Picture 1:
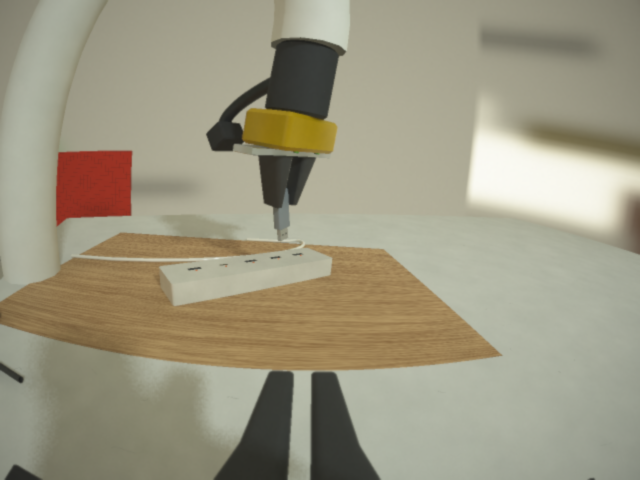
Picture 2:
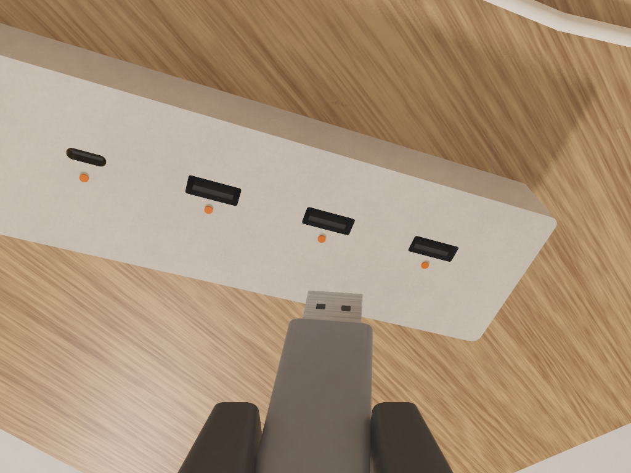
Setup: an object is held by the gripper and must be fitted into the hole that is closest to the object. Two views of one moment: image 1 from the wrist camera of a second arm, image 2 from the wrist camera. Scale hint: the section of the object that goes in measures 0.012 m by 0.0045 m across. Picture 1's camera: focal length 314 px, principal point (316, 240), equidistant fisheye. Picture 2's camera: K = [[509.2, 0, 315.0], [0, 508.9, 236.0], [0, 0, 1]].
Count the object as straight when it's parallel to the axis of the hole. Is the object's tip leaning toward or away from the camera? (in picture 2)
It's leaning away from the camera.

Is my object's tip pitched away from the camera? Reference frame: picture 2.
Yes.

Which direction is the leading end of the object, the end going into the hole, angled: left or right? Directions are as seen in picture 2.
right

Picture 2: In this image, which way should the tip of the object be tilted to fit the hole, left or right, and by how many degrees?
Left, 8.3 degrees

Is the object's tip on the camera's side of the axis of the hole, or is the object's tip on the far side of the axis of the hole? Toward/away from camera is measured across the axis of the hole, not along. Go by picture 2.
far side

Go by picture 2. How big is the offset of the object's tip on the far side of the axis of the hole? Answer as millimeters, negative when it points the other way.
7.8

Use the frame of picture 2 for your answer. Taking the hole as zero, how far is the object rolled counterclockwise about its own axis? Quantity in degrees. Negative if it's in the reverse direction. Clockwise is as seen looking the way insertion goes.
18.5

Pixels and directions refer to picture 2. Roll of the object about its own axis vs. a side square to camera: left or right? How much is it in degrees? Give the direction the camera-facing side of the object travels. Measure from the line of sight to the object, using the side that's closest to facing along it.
4.8 degrees left
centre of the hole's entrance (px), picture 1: (275, 257)
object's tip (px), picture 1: (283, 239)
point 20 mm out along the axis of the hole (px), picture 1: (276, 238)
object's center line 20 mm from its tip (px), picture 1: (281, 219)
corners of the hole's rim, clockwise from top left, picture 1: (268, 257), (279, 256), (281, 257), (271, 258)
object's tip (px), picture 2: (335, 299)
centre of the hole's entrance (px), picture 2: (328, 221)
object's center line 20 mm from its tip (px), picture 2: (326, 364)
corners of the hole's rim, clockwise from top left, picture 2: (307, 206), (355, 219), (348, 235), (301, 223)
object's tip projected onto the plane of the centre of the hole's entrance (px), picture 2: (329, 247)
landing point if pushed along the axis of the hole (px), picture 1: (281, 259)

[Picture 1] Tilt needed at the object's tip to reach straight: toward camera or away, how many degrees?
Toward, 5.2°
